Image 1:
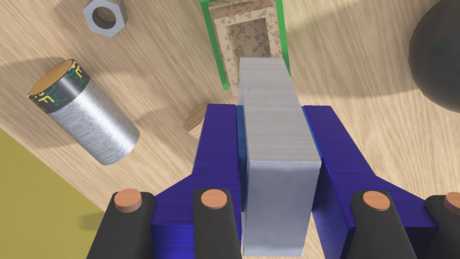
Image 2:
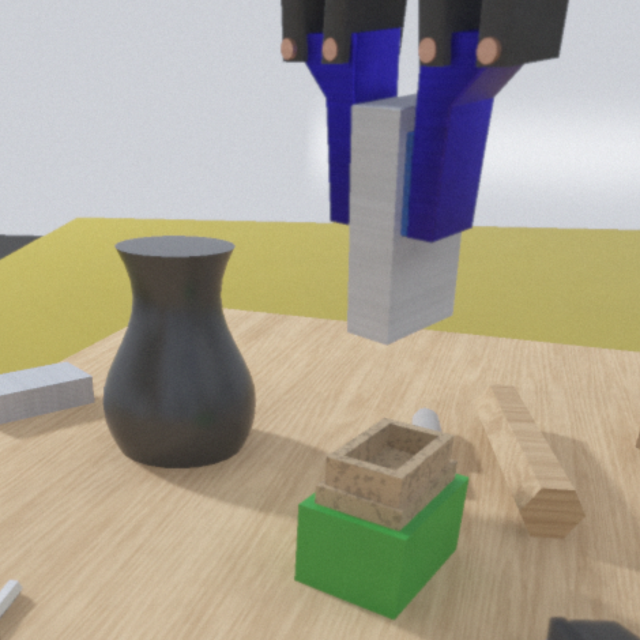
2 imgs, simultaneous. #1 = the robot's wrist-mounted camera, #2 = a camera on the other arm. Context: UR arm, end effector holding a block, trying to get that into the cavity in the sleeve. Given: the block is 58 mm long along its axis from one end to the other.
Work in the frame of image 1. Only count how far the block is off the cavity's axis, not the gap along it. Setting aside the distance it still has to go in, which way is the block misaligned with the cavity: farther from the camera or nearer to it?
Nearer

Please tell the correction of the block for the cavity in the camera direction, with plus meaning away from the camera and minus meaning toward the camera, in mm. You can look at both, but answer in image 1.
+5.0 mm

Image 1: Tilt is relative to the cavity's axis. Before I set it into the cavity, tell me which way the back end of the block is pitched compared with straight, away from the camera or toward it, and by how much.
Toward the camera by 7.3°

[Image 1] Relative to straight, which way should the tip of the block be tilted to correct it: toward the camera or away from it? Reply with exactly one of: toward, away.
toward

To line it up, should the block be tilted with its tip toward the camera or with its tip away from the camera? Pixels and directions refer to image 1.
Tilt it 7.3° with its tip toward the camera.

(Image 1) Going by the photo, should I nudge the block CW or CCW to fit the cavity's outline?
Nudge it 13.4° CCW.
